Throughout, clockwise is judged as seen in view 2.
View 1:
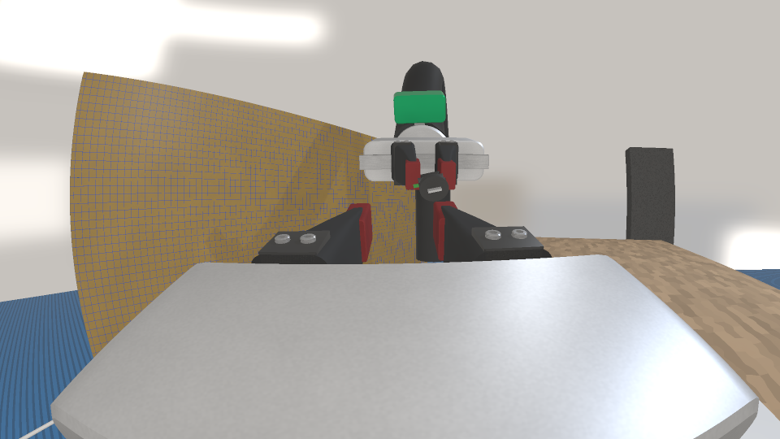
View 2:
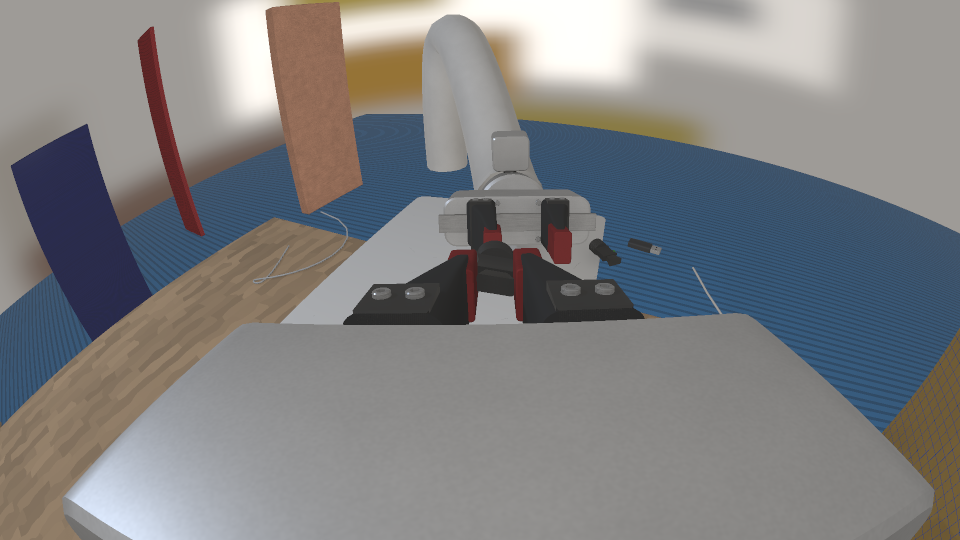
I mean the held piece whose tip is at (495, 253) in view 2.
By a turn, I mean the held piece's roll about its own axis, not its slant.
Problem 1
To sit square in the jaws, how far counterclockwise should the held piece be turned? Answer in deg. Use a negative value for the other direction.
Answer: 11

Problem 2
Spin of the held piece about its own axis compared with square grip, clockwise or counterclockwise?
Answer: clockwise
